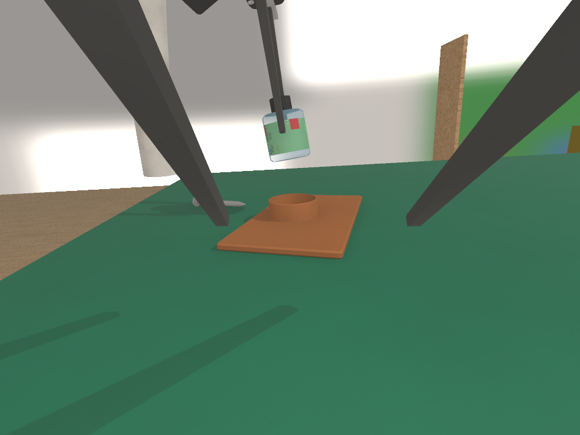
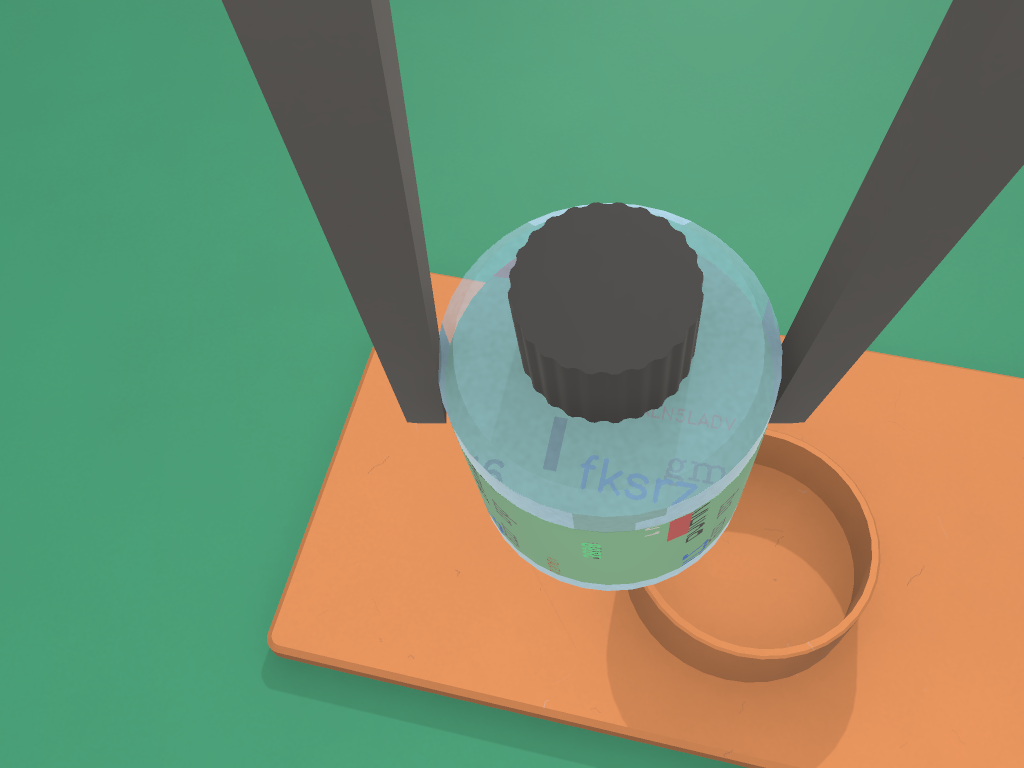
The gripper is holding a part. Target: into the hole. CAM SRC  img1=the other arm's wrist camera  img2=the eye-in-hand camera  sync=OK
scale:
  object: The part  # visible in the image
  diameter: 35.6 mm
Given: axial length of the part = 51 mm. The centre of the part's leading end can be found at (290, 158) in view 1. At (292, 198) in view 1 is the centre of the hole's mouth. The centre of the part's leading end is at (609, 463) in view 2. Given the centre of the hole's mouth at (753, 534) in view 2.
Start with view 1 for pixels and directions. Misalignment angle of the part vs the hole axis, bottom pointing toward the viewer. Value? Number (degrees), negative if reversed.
5

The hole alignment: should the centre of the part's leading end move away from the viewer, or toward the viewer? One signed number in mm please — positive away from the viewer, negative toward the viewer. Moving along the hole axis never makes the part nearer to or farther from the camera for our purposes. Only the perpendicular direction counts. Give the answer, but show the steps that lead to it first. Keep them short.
View 1: bottom at (290, 158), hole at (292, 198)
View 2: bottom at (609, 463), hole at (753, 534)
Let g be the gap along the axis, d the offset away from view 1's camera, and s the offset to the right in view 1
s ≈ -0.1 mm
In view 1 it looks 34.4 mm out along the axis: 0.97 g + 0.22 d = 34.4
In view 2 it looks -21.1 mm across the axis (right is positive): -0.85 d - 0.53 s = -21.1
Solving: g = 29.8 mm, d = 24.9 mm
Final answer: -24.9

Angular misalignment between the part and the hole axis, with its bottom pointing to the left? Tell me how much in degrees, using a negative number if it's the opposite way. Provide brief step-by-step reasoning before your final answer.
Bottom at (290, 158)
20 mm back along its center line: (286, 135)
If it were straight, that would be at (289, 135)
The difference has a component of 3.1 px to the left
At about 1.17 px/mm, that's 3.1 / 1.17 = 2.6 mm
Its top leans asin(2.6 / 20) = 7° that way, so its bottom points to the right
Final answer: -7
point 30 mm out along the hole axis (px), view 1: (290, 161)
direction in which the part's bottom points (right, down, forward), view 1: [0.18, 0.96, 0.19]
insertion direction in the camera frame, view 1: [0.05, 0.96, 0.27]
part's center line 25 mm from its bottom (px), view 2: (607, 394)
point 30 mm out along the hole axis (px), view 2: (792, 449)
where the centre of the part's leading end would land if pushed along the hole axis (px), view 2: (599, 545)
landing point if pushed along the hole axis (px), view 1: (292, 192)

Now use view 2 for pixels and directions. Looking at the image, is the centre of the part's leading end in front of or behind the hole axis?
in front

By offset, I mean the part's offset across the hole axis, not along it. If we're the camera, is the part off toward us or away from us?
toward us

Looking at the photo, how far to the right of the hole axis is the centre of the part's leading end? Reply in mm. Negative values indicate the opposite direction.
-23.0

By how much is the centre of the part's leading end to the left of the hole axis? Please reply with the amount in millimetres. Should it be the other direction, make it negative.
23.0

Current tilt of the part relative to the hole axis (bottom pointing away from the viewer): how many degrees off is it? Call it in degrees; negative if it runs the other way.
9
